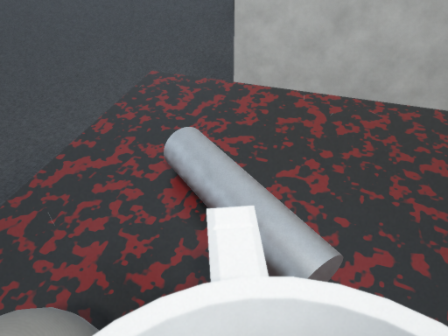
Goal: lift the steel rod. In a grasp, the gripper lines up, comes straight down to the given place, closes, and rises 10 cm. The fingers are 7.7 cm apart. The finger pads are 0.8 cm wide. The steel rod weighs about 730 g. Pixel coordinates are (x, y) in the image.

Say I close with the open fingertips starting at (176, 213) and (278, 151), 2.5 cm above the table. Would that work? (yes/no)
no
